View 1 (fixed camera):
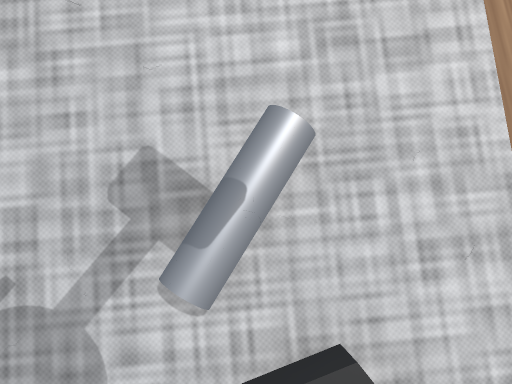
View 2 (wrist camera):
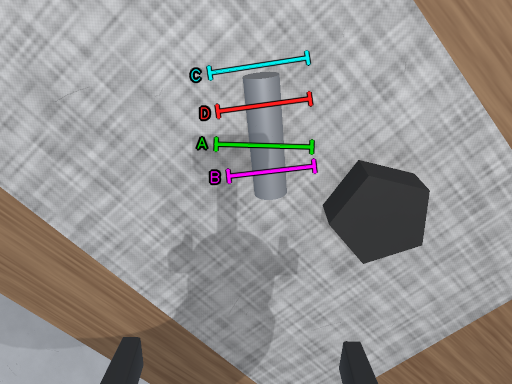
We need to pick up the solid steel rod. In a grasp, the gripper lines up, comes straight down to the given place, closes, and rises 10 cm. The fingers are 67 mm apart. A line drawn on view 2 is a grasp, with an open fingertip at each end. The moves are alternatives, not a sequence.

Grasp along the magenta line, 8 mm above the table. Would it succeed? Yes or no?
Yes

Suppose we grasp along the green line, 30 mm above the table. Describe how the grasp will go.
The fingers miss it, and close on air.

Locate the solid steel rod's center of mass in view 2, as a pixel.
(266, 137)
